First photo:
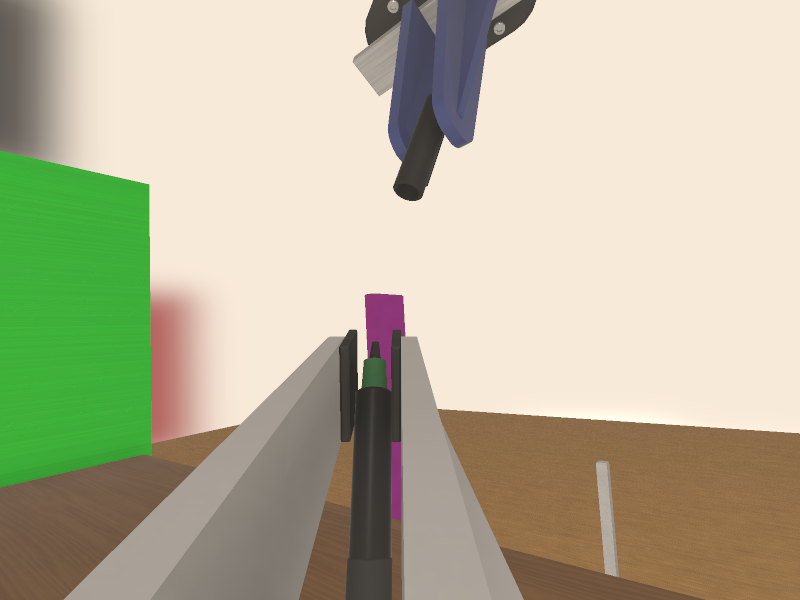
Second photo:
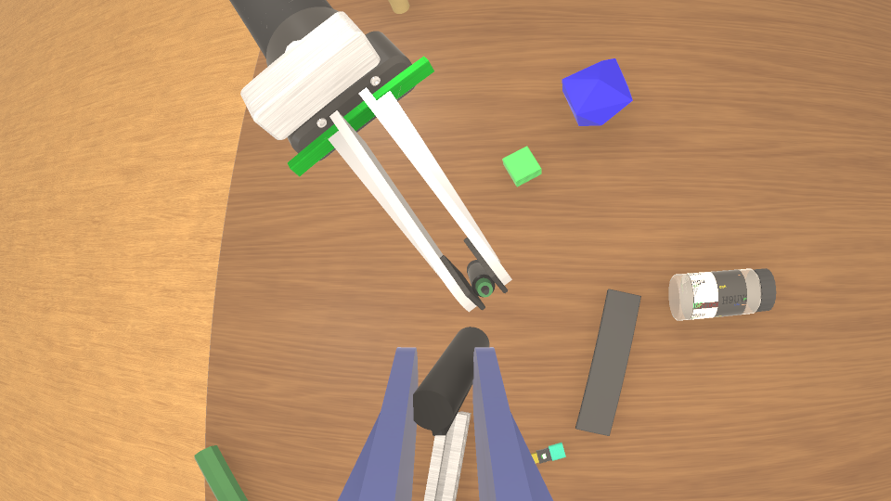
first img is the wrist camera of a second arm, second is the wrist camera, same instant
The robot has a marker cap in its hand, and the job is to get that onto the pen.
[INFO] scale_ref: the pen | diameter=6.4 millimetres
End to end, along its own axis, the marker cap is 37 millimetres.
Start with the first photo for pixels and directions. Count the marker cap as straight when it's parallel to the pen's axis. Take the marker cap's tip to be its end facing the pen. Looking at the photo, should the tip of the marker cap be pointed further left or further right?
It should be pointed further right.
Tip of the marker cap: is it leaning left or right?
Left.
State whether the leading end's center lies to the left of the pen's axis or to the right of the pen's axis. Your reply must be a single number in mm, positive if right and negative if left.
8.7
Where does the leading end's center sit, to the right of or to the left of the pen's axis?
Right
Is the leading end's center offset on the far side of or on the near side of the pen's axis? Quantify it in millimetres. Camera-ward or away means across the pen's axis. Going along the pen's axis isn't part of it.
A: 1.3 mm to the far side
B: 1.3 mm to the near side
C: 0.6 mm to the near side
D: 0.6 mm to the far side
B
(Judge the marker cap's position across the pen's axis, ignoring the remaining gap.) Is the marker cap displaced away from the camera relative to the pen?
No
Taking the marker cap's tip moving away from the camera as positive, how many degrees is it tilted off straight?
5°
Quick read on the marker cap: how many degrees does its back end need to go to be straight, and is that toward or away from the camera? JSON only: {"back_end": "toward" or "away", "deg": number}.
{"back_end": "away", "deg": 5}
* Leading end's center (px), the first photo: (407, 192)
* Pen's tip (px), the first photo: (375, 342)
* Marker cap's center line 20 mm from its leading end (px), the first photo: (425, 142)
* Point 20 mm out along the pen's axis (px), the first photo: (377, 276)
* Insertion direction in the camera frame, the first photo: [0.00, 0.89, -0.45]
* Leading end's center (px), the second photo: (472, 342)
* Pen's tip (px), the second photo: (486, 292)
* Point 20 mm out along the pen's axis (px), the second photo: (491, 303)
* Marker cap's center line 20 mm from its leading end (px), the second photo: (452, 375)
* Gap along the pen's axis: 49.2 mm
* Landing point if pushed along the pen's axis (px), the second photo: (465, 304)
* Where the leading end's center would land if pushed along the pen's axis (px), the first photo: (409, 341)
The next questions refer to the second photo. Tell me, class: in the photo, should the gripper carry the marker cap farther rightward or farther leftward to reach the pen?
It should carry it farther rightward.
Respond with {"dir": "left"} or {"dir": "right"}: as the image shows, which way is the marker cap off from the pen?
{"dir": "left"}
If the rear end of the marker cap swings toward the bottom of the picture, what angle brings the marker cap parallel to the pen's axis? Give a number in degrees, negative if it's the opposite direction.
-6
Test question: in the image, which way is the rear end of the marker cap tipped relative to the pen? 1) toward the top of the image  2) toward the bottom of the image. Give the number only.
2
